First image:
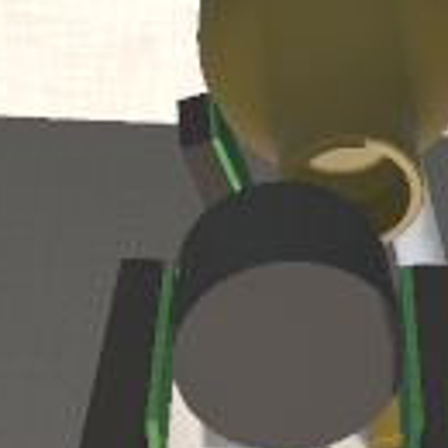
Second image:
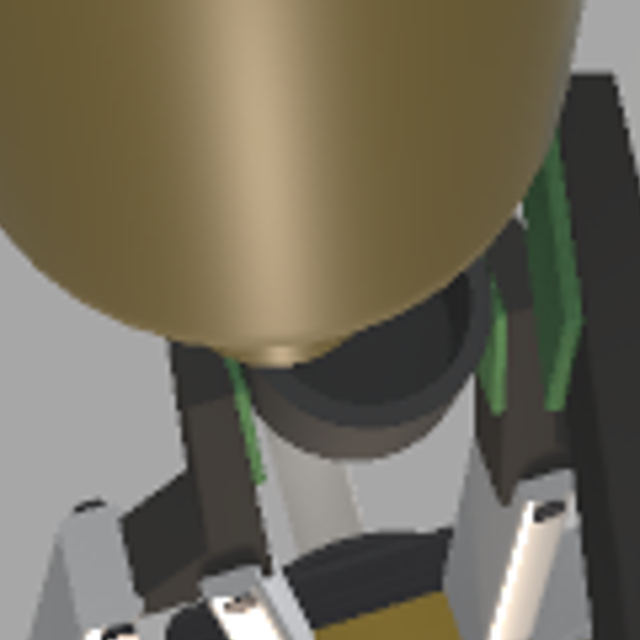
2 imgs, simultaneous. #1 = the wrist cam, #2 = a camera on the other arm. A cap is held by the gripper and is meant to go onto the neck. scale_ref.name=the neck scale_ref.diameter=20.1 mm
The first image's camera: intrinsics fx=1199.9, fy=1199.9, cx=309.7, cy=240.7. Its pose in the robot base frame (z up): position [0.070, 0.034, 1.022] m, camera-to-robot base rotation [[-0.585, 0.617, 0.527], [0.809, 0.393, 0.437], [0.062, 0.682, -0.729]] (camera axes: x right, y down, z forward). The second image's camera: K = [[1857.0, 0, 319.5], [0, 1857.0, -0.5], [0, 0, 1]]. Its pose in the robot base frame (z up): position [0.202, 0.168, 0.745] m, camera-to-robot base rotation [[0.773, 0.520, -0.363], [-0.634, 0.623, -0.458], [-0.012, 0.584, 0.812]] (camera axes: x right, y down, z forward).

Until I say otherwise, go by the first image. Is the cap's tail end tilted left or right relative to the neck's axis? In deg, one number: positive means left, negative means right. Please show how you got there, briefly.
Leading end at (282, 272)
10 mm back along its center line: (286, 318)
If it were straight, that would be at (282, 328)
The difference has a component of 4.6 px right
At about 8.51 px/mm, that's 4.6 / 8.51 = 0.5 mm
Its tail end leans asin(0.5 / 10) = 3° that way, so its leading end points left
Final answer: -3
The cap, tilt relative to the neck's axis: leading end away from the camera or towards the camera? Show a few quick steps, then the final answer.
If it were straight, the cap would be seen about 41° from end-on
It's seen about 32° from end-on
Its tail end leans 41 - 32 = 9° towards the camera, so its leading end points away from the camera
Final answer: away
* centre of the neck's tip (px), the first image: (350, 197)
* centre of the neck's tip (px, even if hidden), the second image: (274, 264)
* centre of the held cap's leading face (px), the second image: (365, 298)
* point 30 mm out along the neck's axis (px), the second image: (284, 378)
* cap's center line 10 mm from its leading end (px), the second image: (357, 322)
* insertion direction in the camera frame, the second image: [-0.02, -0.52, -0.85]
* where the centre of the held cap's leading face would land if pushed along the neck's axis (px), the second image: (367, 228)
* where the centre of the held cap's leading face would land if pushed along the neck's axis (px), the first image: (282, 191)
